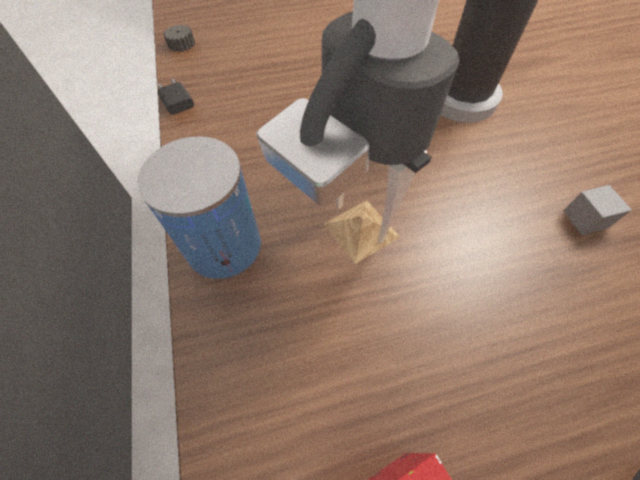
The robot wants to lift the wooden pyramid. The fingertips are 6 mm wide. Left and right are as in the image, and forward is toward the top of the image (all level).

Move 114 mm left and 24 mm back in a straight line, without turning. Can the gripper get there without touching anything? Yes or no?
No
